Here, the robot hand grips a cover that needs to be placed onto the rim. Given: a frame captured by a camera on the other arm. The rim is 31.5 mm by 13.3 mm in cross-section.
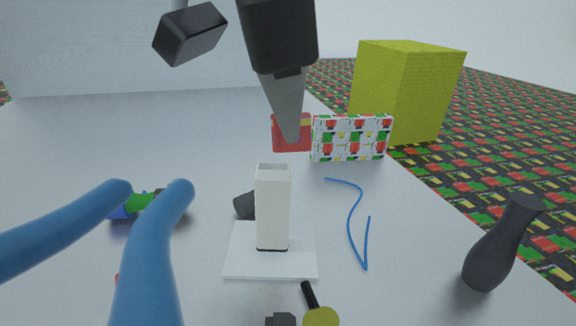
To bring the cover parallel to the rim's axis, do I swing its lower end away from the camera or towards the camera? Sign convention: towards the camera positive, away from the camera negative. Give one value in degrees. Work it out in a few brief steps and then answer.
If it were straight, the cover would be seen about 62° from end-on
It's seen about 66° from end-on
Its top leans 66 - 62 = 4° away from the camera, so its lower end points towards the camera
So: -4

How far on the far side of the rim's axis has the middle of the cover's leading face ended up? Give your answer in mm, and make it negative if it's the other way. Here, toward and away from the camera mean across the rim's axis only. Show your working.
Lower end at (291, 148), rim at (273, 166)
Gap along the axis ≈ 12.7 mm
Pushed straight on, it lands at (291, 159)
Its miss has a component of 7.5 px away from the camera
Scale that way ≈ 0.53 px/mm
Offset = 7.5 / 0.53 = 14.2 mm
So: 14.2

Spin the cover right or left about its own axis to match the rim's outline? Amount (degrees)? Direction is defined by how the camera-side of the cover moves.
left, 3 degrees

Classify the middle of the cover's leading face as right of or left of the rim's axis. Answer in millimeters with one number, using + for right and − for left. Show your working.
Lower end at (291, 148), rim at (273, 166)
Gap along the axis ≈ 12.7 mm
Pushed straight on, it lands at (291, 159)
Its miss has a component of 17.6 px right
Scale that way ≈ 1.03 px/mm
Offset = 17.6 / 1.03 = 17.1 mm
So: 17.1

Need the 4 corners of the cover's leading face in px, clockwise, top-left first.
(272, 145), (309, 143), (311, 151), (272, 153)

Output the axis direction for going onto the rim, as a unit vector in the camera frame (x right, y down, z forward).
[-0.04, 0.85, 0.52]

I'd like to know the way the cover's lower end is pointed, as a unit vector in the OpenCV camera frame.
[0.03, 0.89, 0.46]

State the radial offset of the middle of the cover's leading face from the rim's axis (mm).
22.1 mm
